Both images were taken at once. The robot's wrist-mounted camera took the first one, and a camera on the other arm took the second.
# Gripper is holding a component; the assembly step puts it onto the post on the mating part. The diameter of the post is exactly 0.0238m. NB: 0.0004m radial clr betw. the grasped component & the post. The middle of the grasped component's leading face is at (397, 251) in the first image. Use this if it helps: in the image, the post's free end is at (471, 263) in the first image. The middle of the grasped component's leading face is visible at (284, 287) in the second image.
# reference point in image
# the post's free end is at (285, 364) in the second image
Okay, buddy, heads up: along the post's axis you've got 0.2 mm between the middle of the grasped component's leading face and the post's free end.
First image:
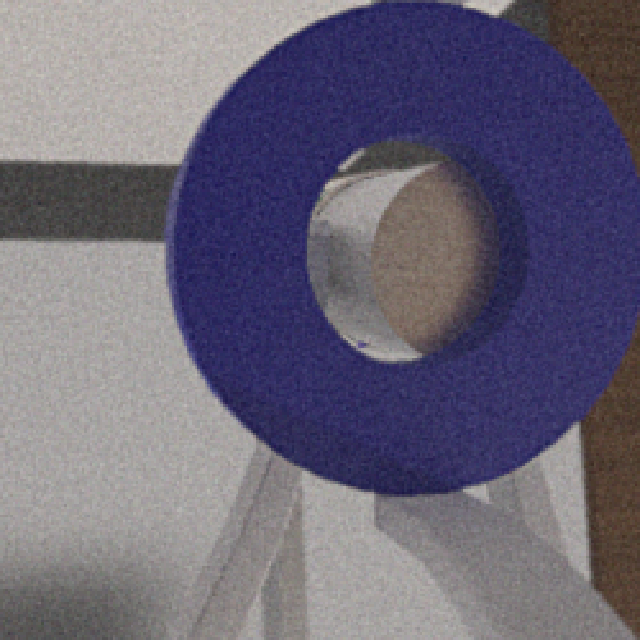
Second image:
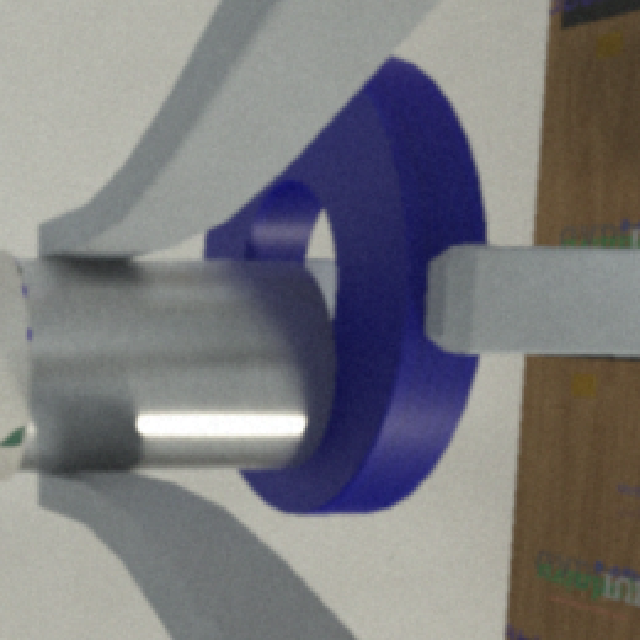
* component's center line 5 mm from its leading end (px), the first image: (410, 251)
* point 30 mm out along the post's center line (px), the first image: (589, 265)
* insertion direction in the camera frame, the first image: [-0.20, -0.06, 0.98]
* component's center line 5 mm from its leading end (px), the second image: (324, 288)
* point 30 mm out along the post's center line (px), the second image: (522, 364)
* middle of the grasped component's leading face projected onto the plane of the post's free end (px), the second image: (282, 287)
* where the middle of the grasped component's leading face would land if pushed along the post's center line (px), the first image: (396, 251)
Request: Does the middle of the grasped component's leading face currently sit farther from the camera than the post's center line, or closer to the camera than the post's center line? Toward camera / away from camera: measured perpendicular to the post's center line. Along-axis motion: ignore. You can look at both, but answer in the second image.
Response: farther
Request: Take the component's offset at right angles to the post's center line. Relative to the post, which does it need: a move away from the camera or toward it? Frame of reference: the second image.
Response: toward
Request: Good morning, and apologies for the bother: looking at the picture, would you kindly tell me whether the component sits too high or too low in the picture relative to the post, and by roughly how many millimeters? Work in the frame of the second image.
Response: Too high, by 8.9 mm
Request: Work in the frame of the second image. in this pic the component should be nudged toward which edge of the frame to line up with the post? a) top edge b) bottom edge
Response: b
